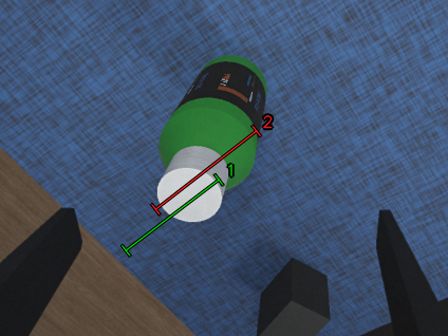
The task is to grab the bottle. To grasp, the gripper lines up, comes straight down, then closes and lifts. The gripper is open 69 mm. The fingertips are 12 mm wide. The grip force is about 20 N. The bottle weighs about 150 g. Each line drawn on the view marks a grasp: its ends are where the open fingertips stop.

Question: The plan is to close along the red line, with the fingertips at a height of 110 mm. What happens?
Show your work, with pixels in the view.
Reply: Open fingertips: (155, 209) and (256, 131)
Way in: clear.
The fingers overlap it by 24 mm from their tips.
Width at the pads: 29 mm
Once gripped, the pads press on it about 30° from head-on.
Weight: about 150 g
Center of mass: (218, 122), 3 mm horizontally from the middle of where it's gripped
The pads can hold that.
Answer: It's held firmly, and lifts cleanly.
